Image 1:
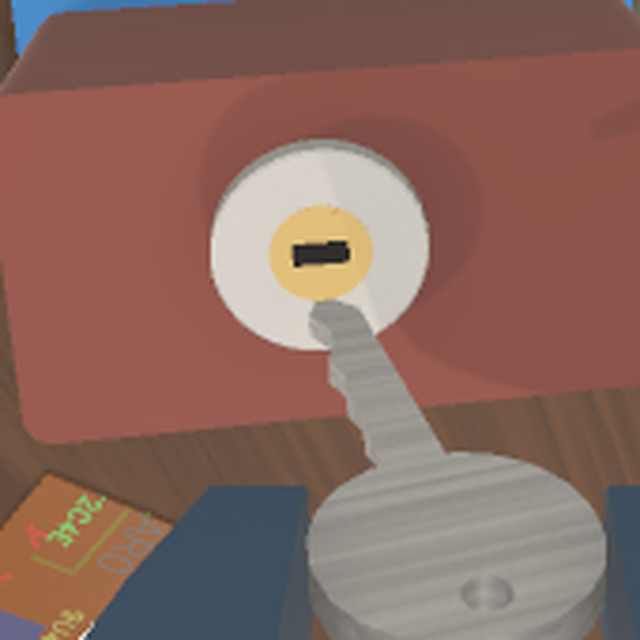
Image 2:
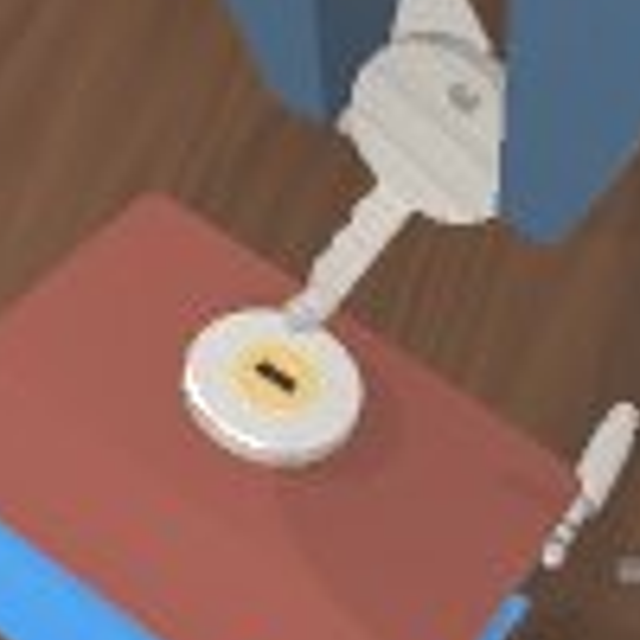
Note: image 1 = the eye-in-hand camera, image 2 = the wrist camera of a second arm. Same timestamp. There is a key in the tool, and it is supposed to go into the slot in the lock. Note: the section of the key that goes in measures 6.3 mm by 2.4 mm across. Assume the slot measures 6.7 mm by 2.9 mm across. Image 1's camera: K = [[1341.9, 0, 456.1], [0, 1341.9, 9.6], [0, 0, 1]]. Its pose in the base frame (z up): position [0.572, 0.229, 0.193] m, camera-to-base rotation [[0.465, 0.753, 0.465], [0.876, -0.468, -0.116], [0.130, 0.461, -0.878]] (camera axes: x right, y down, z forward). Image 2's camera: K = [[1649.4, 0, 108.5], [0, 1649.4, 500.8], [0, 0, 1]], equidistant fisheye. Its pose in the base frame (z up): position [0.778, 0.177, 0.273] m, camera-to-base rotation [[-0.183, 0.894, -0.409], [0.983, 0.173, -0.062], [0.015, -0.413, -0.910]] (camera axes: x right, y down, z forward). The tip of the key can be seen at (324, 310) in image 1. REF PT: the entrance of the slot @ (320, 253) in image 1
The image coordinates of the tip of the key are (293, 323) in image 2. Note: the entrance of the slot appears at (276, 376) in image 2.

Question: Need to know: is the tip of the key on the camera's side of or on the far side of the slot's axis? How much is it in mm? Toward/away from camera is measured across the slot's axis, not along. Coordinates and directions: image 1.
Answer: 0.8 mm to the far side

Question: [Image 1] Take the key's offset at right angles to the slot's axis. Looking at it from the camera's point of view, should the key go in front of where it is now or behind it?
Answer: front

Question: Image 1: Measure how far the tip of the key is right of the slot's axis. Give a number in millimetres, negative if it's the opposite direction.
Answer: -0.1

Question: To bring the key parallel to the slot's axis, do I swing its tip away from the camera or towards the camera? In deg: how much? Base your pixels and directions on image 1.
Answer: 0 degrees

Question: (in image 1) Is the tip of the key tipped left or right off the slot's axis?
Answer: Left

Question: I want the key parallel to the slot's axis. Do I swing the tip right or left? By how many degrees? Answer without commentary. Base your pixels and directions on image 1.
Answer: 12 degrees right
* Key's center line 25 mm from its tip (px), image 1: (387, 428)
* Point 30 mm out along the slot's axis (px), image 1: (329, 386)
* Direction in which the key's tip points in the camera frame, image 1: [-0.33, -0.23, 0.92]
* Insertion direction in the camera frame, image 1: [-0.13, -0.26, 0.96]
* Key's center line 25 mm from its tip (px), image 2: (372, 220)
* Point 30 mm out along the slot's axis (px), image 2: (328, 235)
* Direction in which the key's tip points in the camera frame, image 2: [-0.31, 0.43, 0.85]
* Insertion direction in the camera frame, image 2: [-0.15, 0.56, 0.82]
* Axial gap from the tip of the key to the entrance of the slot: 12.7 mm
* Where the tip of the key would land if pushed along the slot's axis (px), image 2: (273, 379)
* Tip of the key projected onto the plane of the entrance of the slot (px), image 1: (320, 259)

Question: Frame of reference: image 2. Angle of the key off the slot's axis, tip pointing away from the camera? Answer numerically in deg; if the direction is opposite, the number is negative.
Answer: 3

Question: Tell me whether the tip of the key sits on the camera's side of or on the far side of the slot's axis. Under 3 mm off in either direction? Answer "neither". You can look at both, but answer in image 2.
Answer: neither

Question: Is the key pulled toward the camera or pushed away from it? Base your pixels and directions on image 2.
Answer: pulled
